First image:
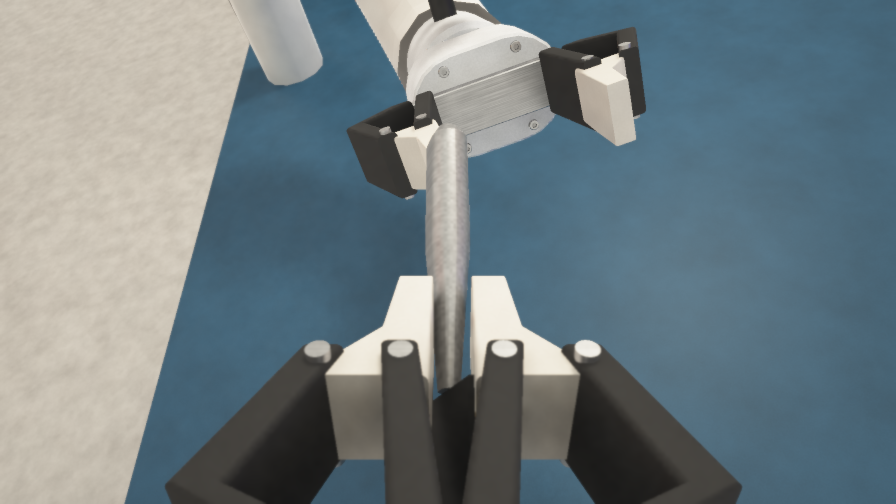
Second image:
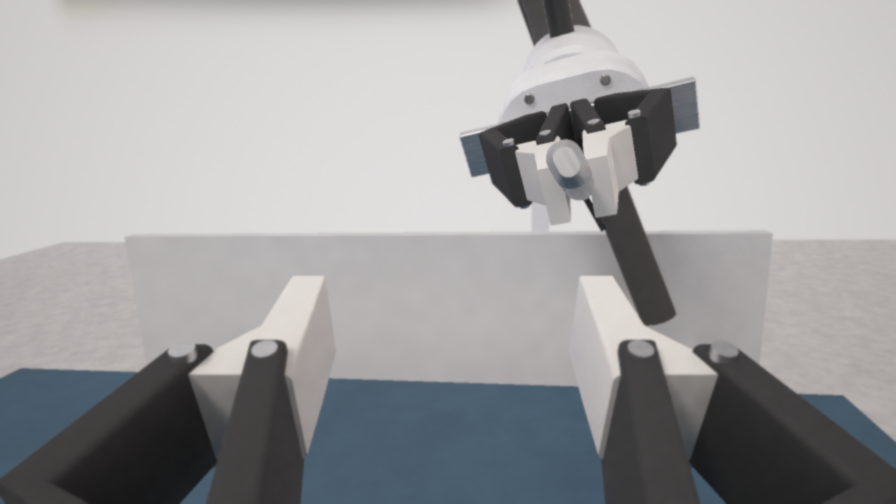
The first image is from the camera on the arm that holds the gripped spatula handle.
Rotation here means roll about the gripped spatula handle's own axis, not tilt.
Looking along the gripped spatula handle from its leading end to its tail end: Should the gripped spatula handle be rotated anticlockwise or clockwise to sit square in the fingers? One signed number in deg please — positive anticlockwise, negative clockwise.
-19

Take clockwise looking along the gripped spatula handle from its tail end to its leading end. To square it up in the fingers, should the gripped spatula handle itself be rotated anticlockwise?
Yes

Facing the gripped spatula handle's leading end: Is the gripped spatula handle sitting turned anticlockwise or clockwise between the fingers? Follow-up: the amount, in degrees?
19° anticlockwise

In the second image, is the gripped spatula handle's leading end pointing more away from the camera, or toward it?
Toward

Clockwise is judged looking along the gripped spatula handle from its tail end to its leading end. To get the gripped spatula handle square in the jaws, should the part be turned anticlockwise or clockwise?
Anticlockwise
